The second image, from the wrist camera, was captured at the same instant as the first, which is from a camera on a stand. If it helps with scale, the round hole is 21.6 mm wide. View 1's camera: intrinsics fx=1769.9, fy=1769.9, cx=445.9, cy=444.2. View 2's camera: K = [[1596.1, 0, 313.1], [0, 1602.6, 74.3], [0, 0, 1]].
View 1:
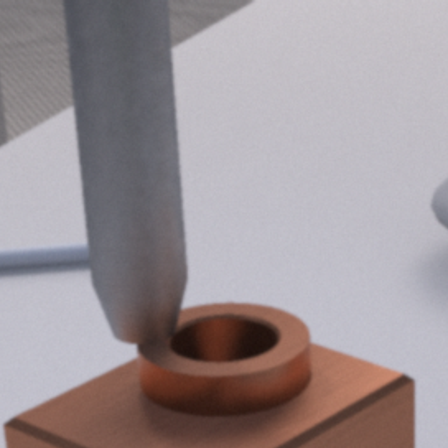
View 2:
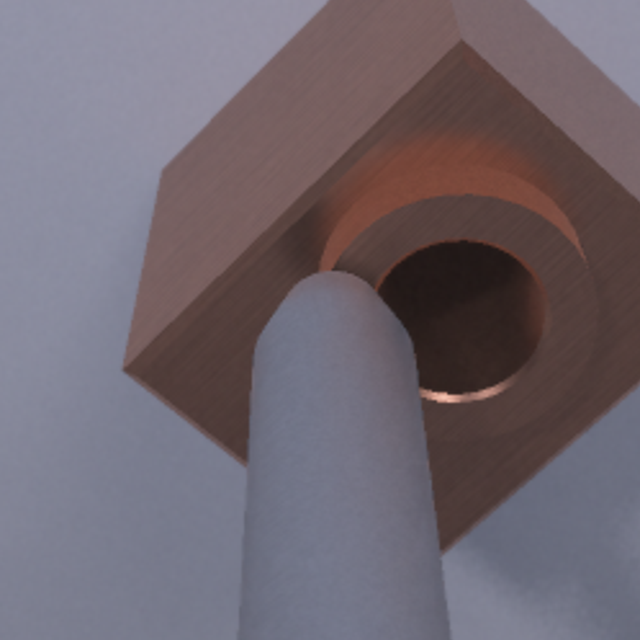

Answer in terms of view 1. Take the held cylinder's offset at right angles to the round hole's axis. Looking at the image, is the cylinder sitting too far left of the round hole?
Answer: Yes
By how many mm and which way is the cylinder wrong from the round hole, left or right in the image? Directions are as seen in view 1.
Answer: 15.5 mm left
